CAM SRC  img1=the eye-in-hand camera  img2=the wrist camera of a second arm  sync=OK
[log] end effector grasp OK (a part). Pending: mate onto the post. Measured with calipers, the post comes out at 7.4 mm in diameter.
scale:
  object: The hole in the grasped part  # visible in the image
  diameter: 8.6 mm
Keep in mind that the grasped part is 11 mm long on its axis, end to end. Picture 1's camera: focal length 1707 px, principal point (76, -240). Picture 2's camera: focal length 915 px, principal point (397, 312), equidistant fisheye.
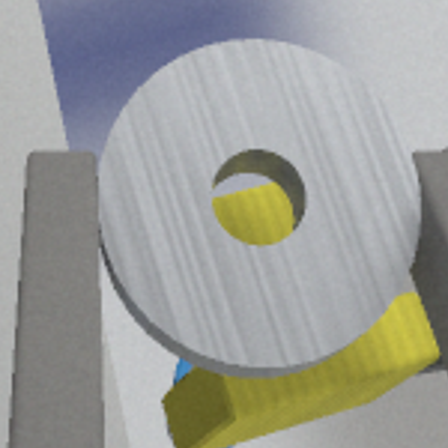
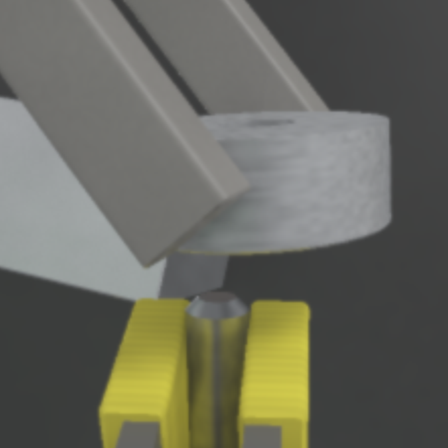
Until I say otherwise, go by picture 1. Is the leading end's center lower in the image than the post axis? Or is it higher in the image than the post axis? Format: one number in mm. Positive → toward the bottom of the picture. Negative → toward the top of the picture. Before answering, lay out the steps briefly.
Leading end at (248, 218), post at (246, 292)
Gap along the axis ≈ 9.1 mm
Pushed straight on, it lands at (242, 239)
Its miss has a component of 53.3 px toward the top of the picture
Scale that way ≈ 10.24 px/mm
Offset = 53.3 / 10.24 = 5.2 mm
=> -5.2

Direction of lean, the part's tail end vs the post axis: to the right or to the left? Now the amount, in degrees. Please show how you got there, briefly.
Leading end at (248, 218)
10 mm back along its center line: (257, 199)
If it were straight, that would be at (256, 191)
The difference has a component of 0.8 px to the right
At about 11.06 px/mm, that's 0.8 / 11.06 = 0.1 mm
Its tail end leans asin(0.1 / 10) = 1° that way, so its leading end points to the left
=> 1° right

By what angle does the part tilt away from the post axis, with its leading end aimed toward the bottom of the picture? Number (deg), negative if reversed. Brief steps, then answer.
Leading end at (248, 218)
10 mm back along its center line: (257, 199)
If it were straight, that would be at (256, 191)
The difference has a component of 7.4 px toward the bottom of the picture
At about 11.07 px/mm, that's 7.4 / 11.07 = 0.7 mm
Its tail end leans asin(0.7 / 10) = 4° that way, so its leading end points toward the top of the picture
=> -4
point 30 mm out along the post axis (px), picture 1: (269, 221)
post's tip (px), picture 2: (217, 297)
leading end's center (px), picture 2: (260, 223)
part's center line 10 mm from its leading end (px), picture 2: (256, 134)
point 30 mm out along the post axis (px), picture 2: (220, 33)
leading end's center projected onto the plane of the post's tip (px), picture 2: (259, 301)
